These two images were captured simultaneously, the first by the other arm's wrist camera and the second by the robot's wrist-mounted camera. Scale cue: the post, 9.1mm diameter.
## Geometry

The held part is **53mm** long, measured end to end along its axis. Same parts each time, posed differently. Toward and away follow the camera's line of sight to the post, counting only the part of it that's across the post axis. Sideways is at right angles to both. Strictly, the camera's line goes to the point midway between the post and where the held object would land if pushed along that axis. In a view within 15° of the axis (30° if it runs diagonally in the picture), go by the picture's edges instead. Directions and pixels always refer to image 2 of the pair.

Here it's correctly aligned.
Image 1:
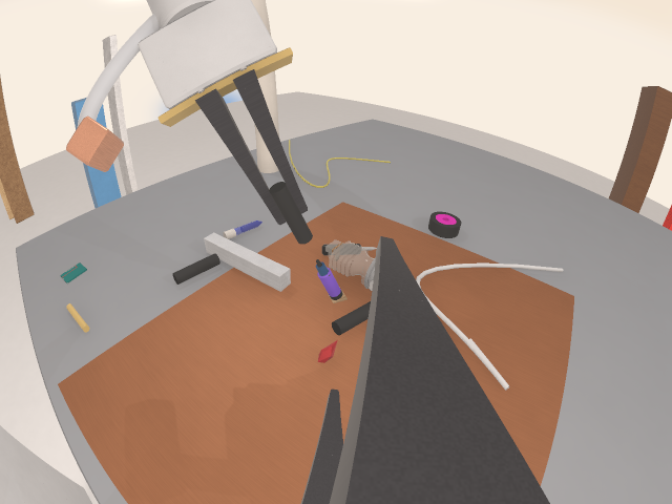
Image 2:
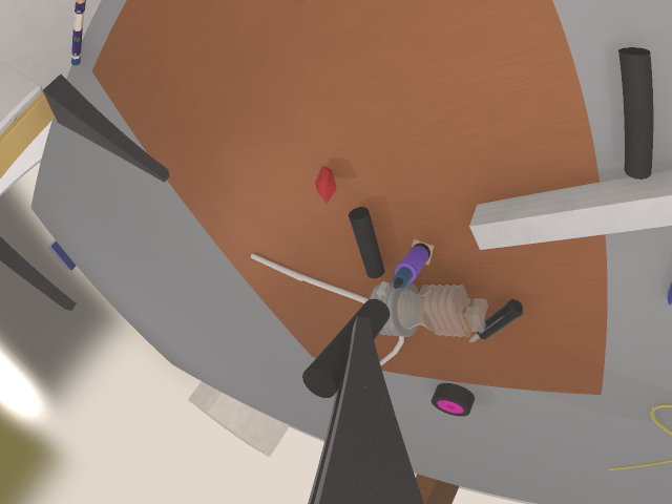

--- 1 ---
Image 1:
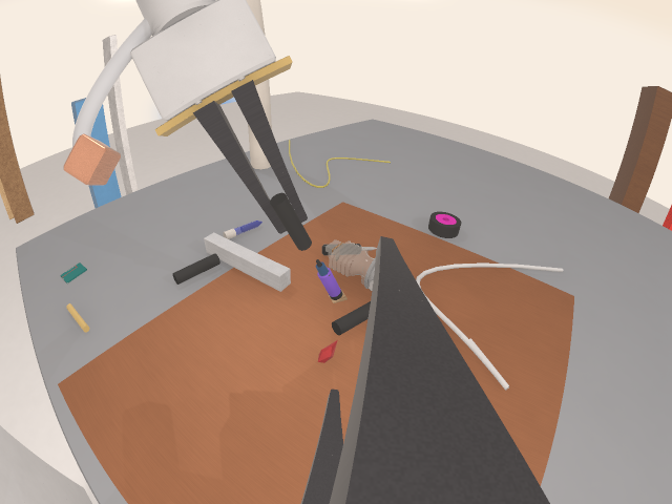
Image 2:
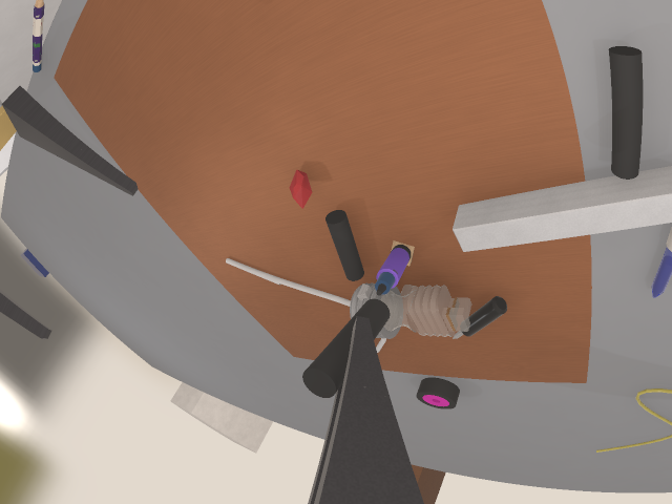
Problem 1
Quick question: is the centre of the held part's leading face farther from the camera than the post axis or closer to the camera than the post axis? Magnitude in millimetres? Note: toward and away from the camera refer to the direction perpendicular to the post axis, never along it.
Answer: 3 mm closer
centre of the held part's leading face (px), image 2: (376, 311)
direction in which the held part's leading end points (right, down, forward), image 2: [0.46, -0.34, 0.82]

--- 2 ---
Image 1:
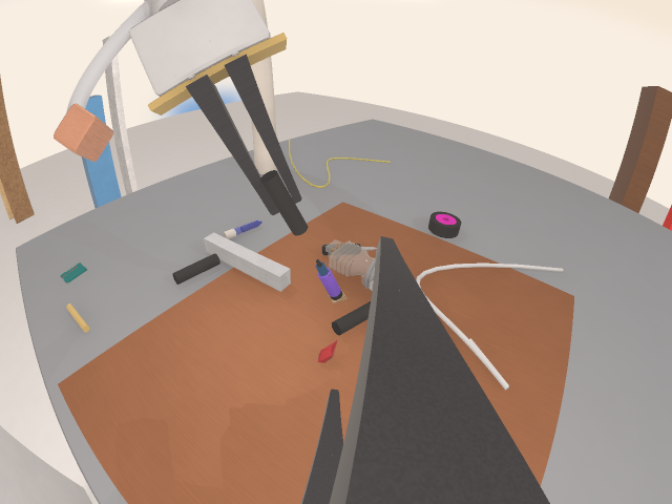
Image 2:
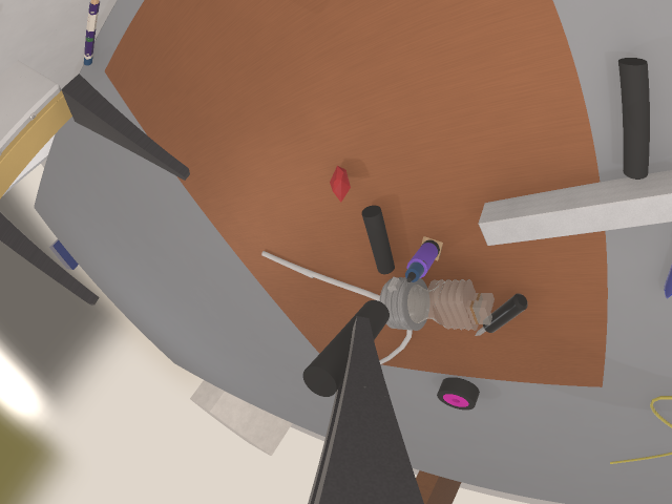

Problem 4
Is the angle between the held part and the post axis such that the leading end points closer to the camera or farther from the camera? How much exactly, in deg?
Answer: 2 deg farther
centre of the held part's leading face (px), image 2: (376, 312)
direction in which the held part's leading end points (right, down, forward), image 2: [0.45, -0.32, 0.83]

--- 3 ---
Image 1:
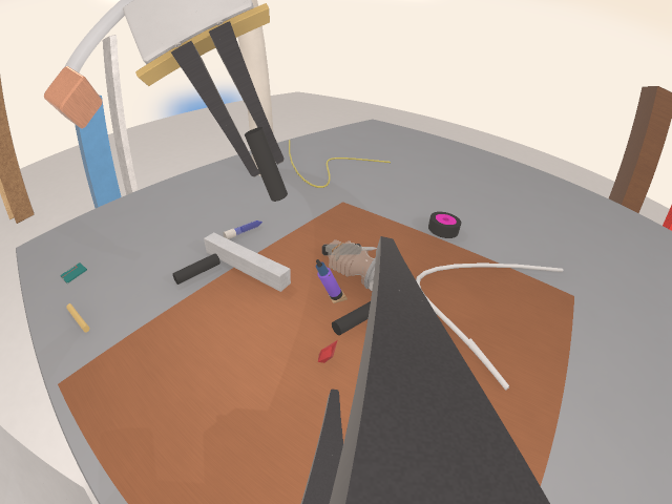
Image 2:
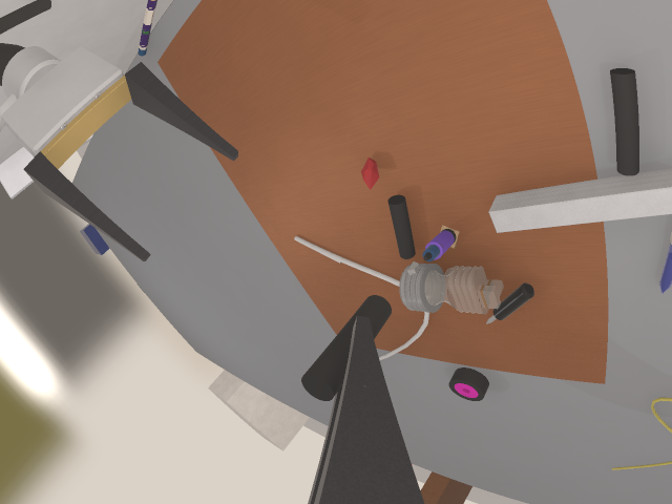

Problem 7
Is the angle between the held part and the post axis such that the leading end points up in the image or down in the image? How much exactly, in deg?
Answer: 7 deg up

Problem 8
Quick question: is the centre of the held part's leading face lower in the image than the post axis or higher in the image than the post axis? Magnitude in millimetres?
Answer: 1 mm higher
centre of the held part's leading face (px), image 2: (378, 307)
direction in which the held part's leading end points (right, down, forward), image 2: [0.48, -0.42, 0.77]

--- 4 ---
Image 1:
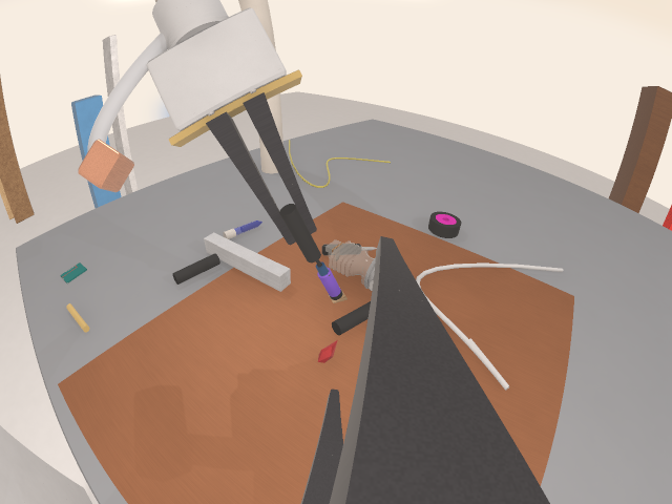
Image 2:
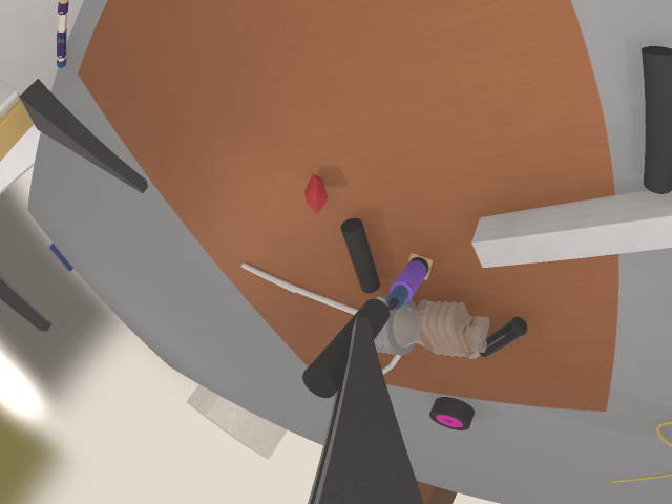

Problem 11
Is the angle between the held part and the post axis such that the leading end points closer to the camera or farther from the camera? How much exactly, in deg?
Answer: 0 deg

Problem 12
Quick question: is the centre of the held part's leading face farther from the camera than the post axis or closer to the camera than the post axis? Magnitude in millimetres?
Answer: 0 mm
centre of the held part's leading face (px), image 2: (376, 311)
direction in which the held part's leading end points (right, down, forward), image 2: [0.46, -0.34, 0.82]
